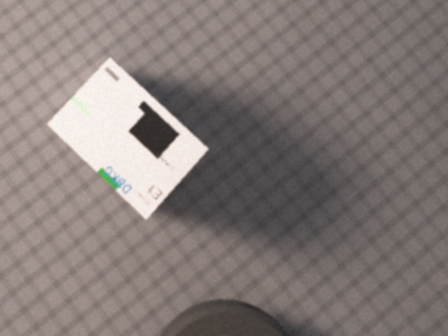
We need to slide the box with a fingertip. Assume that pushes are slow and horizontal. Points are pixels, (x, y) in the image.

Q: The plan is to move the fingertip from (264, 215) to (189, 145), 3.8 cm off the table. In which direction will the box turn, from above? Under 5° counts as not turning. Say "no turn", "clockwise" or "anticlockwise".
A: anticlockwise
